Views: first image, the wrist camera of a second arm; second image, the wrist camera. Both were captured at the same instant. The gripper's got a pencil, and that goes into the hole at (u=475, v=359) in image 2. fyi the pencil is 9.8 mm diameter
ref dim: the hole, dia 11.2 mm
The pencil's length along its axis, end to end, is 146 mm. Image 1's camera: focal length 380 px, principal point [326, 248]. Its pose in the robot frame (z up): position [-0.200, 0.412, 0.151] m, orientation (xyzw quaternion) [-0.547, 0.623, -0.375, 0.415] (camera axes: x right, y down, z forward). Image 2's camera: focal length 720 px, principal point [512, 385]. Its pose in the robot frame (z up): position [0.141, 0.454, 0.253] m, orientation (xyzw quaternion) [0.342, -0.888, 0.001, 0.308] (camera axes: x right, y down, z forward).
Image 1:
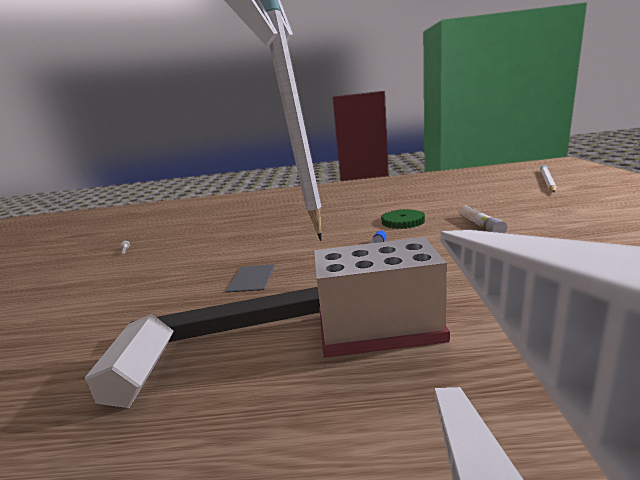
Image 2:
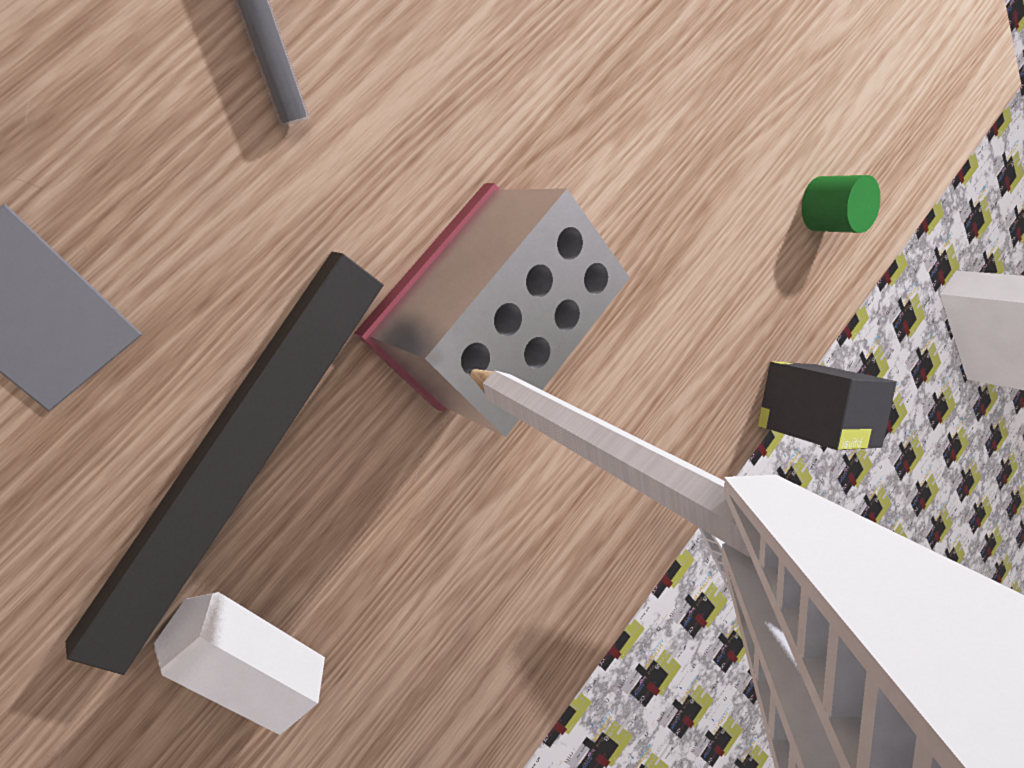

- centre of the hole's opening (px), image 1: [333, 256]
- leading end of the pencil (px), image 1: [320, 240]
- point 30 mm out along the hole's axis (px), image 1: [328, 211]
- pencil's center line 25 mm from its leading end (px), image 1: [312, 203]
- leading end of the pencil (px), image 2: [467, 370]
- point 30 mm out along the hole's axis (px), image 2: [527, 377]
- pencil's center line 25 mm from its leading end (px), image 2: [503, 389]
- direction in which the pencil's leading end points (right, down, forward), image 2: [-0.45, -0.23, 0.86]
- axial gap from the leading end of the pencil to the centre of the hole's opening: 10 mm
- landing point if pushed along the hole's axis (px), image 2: [452, 364]
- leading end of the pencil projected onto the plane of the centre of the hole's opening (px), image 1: [322, 254]
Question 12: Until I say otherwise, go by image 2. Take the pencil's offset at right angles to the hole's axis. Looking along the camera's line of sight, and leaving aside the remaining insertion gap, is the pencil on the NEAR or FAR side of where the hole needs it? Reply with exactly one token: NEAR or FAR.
NEAR
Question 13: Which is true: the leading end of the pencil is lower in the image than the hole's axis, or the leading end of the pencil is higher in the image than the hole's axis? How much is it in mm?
4 mm lower
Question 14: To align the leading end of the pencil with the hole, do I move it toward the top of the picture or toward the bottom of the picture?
up
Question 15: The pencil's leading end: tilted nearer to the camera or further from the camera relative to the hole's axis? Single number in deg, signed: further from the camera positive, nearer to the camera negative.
6
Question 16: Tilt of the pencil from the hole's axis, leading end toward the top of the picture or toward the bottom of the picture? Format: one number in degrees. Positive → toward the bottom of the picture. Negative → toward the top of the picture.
-3
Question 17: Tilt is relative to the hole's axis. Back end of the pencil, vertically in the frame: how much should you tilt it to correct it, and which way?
3°, up
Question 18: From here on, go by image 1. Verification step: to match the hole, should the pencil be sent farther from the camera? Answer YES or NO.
NO
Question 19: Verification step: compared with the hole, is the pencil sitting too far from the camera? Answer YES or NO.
YES
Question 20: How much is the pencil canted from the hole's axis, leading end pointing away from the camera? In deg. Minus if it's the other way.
-4
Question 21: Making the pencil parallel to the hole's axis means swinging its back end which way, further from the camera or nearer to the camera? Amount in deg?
4° nearer
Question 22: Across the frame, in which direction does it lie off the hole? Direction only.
left
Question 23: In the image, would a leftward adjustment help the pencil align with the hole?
No
